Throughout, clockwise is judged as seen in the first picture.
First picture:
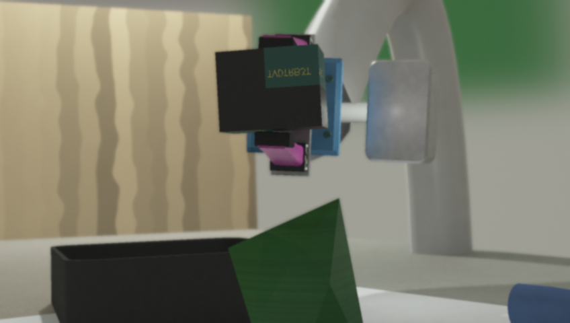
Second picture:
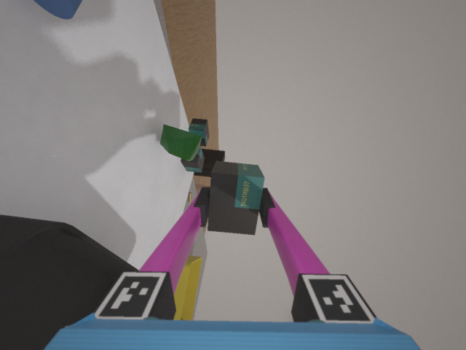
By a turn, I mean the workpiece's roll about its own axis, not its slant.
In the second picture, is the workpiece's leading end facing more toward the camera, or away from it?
Away
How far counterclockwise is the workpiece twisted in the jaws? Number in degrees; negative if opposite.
6
